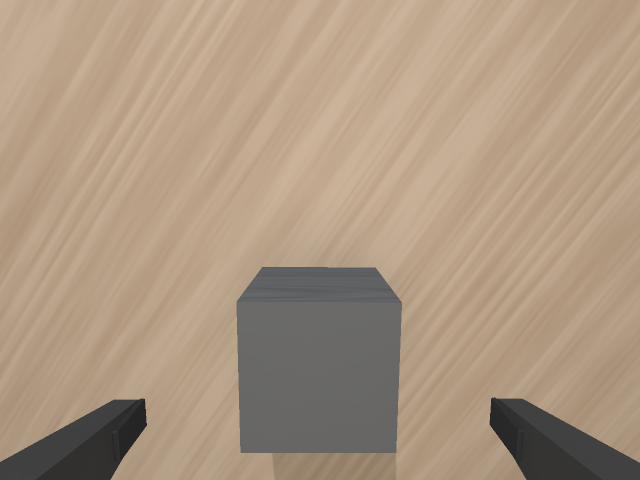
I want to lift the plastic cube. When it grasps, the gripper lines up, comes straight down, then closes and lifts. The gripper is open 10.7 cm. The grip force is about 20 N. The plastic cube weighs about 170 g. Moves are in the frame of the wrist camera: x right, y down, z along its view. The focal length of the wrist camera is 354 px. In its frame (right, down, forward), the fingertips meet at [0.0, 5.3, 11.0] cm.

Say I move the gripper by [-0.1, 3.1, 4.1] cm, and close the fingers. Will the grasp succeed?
No

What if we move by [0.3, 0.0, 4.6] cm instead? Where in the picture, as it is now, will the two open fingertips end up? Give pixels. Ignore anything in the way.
[203, 361] and [445, 360]

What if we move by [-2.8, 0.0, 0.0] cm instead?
[55, 411] and [399, 410]

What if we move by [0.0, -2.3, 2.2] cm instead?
[175, 321] and [461, 321]
